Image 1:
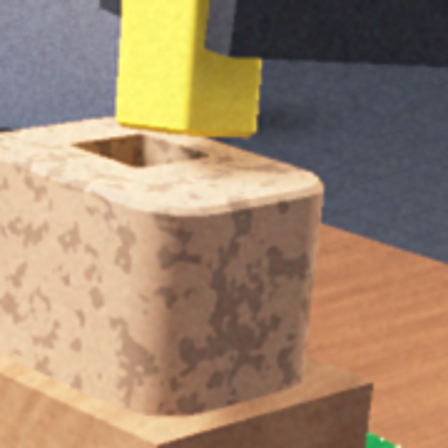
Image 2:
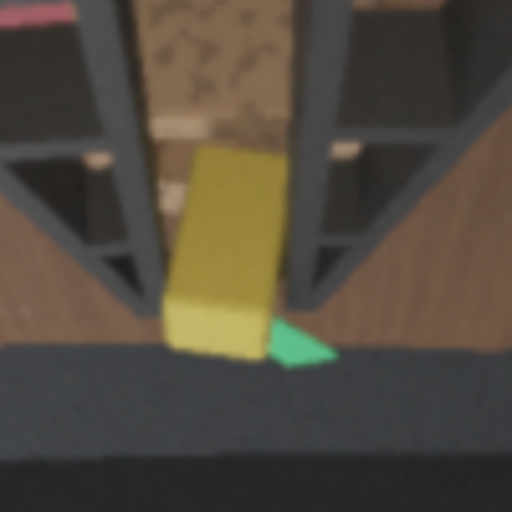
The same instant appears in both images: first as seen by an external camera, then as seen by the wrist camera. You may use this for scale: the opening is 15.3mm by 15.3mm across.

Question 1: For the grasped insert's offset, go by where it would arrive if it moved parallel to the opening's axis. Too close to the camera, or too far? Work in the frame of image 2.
Too close.
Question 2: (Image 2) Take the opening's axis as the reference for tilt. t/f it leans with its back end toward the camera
true
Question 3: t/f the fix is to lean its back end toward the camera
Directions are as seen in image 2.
false
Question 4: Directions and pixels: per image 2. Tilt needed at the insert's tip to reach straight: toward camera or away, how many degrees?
Toward, 7°
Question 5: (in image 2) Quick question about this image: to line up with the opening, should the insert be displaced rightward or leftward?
It should be displaced leftward.
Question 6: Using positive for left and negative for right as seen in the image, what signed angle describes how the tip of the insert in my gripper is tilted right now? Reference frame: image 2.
-8°
